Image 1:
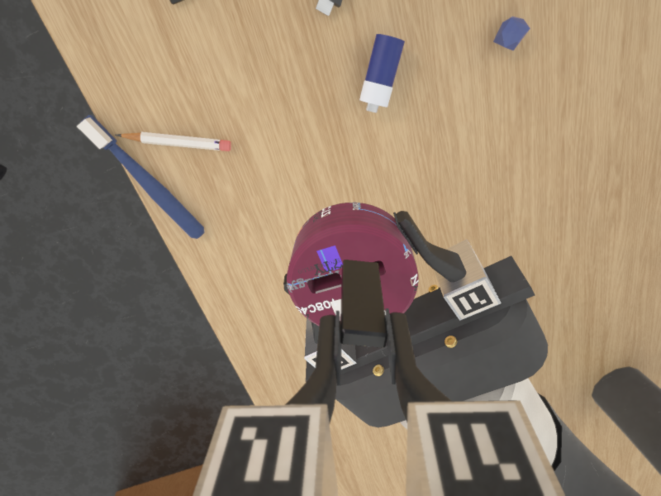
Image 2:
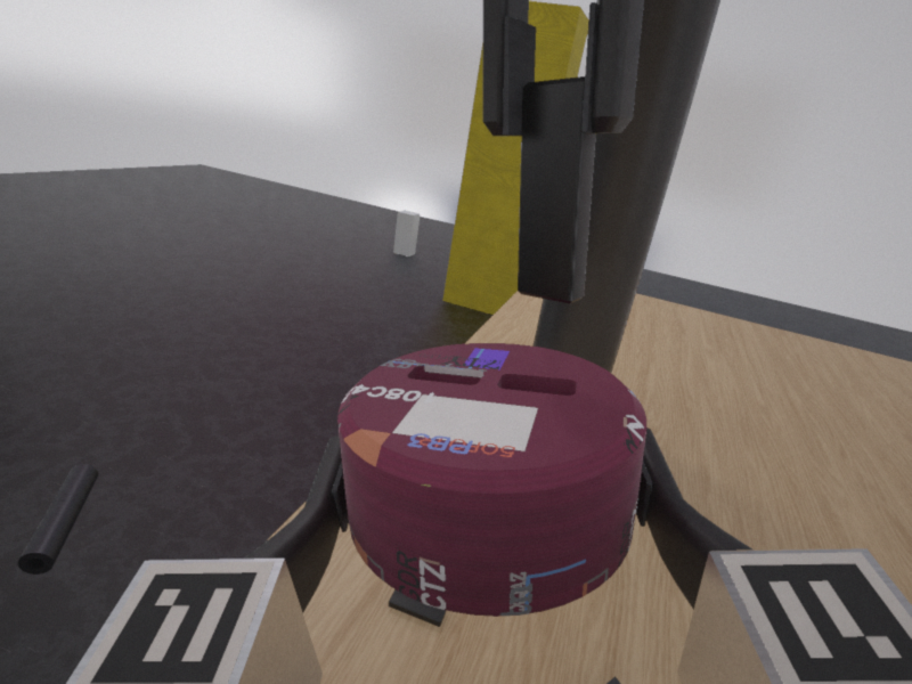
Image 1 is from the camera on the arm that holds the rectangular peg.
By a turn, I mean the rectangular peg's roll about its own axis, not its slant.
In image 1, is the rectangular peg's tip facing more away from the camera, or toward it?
Away
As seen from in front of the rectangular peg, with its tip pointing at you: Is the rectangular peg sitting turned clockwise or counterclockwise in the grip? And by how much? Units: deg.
10° counterclockwise
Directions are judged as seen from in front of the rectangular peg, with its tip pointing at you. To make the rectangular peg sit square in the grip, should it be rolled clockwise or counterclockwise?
Clockwise
